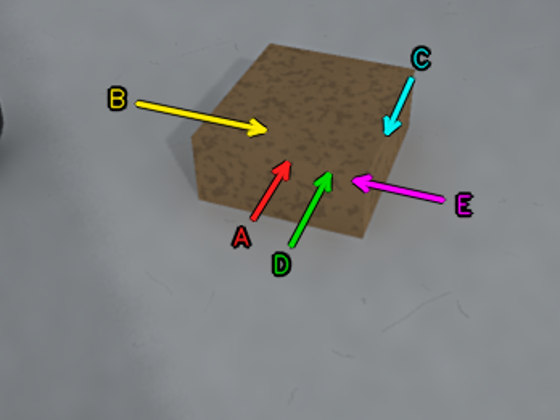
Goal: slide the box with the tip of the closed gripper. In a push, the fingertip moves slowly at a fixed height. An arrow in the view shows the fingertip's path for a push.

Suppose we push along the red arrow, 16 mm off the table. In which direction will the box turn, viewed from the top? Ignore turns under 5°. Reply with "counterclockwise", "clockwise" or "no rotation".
no rotation
